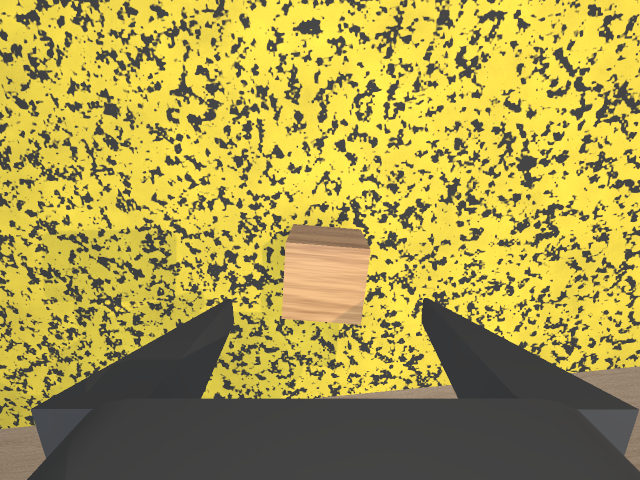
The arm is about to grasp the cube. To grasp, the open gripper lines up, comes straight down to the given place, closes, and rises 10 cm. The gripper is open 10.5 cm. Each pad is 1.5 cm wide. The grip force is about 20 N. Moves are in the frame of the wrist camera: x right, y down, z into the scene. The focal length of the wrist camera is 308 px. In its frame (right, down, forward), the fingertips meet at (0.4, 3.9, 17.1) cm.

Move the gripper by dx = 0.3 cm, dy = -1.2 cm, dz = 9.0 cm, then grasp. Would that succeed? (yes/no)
yes

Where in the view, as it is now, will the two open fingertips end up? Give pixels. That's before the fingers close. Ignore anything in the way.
(266, 272) and (390, 271)

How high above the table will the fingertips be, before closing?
1.6 cm
